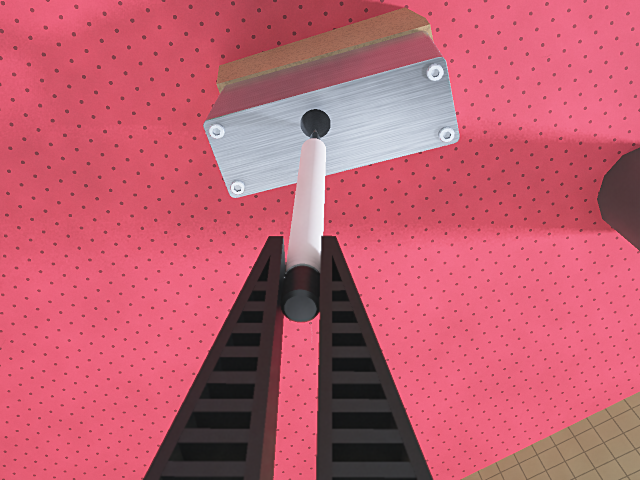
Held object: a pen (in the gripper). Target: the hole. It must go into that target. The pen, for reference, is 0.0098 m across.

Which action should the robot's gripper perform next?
It's lined up and straight, so slide it straight in.
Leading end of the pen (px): (315, 130)
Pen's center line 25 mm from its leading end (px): (313, 151)
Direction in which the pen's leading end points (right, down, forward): [0.02, -0.48, 0.88]
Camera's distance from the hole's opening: 27.5 cm
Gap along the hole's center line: 5.4 mm
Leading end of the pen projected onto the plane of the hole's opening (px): (315, 126)
